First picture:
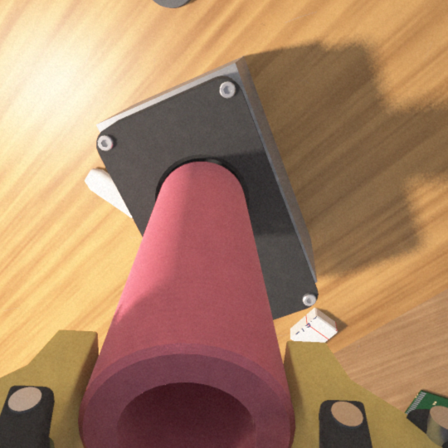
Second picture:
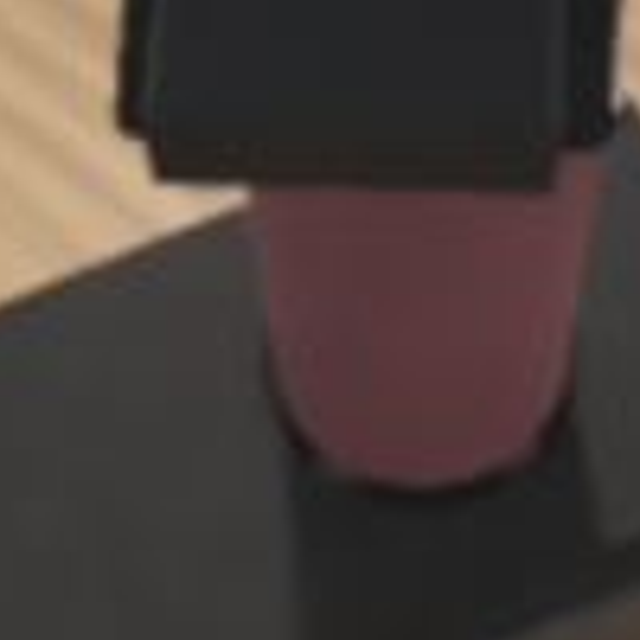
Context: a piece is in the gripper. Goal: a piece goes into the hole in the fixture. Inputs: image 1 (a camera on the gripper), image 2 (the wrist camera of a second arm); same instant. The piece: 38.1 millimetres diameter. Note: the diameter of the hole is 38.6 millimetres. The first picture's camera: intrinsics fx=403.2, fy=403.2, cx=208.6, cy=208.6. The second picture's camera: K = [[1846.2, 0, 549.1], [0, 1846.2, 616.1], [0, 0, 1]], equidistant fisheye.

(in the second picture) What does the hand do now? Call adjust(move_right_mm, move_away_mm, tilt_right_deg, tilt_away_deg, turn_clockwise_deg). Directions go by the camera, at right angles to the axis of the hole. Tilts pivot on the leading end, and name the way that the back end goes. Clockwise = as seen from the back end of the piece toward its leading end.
adjust(-0.1, -0.1, 0, 0, 0)

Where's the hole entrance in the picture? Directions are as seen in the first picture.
(202, 200)

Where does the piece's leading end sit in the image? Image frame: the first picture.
(201, 203)

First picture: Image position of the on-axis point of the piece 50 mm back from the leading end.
(198, 256)

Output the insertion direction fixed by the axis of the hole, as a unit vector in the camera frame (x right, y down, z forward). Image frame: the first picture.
[0.01, -0.35, 0.94]

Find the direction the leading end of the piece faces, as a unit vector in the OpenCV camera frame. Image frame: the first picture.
[0.01, -0.36, 0.93]

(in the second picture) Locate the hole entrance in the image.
(420, 363)

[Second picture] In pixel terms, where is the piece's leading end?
(420, 350)

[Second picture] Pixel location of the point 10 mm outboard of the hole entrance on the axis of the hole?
(420, 329)

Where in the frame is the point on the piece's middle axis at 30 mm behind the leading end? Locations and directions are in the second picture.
(420, 239)

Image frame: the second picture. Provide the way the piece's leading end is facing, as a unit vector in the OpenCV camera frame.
[-0.06, 0.30, 0.95]

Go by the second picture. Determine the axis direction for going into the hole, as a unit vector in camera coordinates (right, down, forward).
[-0.07, 0.30, 0.95]

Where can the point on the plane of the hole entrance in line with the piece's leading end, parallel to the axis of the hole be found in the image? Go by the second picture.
(420, 362)

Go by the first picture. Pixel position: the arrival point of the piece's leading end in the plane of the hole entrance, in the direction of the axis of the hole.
(201, 200)

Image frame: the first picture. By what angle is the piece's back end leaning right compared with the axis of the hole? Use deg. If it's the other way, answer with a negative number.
0

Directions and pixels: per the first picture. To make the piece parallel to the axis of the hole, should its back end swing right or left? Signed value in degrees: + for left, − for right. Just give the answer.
0
